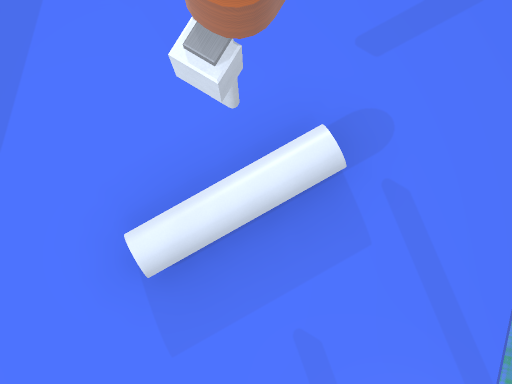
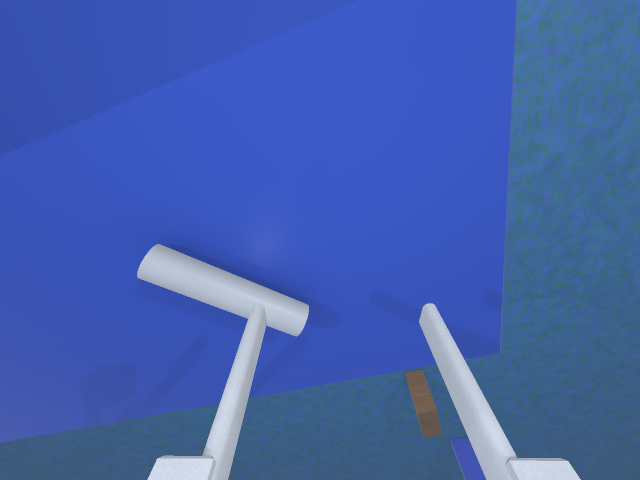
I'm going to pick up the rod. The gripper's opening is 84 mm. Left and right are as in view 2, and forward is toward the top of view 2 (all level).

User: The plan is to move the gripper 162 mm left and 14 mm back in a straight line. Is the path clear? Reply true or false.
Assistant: true
